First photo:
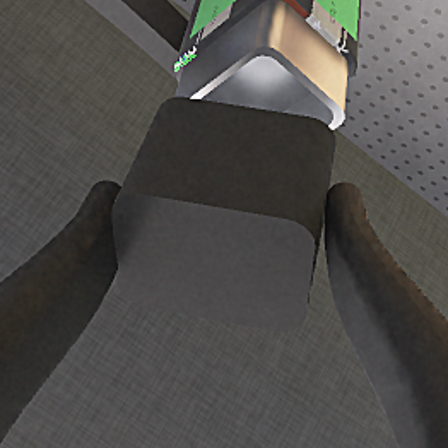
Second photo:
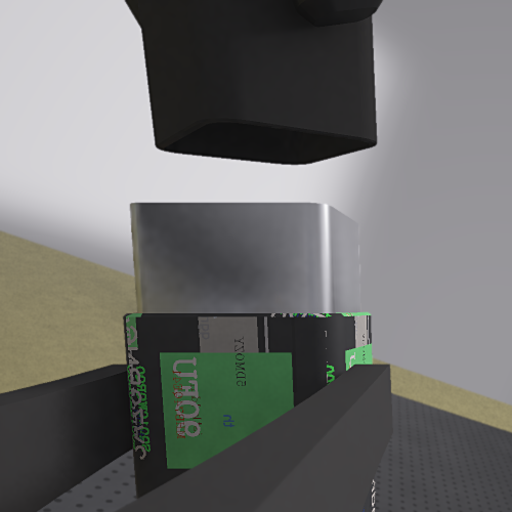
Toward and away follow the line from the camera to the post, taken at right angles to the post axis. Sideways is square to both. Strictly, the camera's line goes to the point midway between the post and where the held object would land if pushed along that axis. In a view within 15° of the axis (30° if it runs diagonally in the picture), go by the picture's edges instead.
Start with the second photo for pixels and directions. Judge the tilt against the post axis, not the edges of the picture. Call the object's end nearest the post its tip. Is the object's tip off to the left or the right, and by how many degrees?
The right, 2°

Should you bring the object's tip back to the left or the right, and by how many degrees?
The left, 2°

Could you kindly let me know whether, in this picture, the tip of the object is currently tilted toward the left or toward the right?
The tip is tilted toward the right.

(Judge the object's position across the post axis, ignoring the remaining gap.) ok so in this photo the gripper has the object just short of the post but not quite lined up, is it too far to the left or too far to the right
too far to the right

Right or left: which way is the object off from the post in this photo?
It's off to the right.

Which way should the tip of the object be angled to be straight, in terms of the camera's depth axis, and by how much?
Toward the camera, 5°
